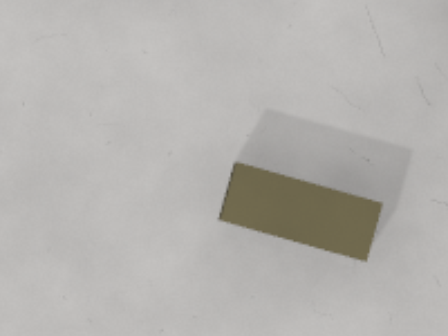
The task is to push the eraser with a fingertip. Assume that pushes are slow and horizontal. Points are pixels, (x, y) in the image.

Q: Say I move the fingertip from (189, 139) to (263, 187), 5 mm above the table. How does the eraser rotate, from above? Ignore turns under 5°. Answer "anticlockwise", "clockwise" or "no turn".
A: no turn
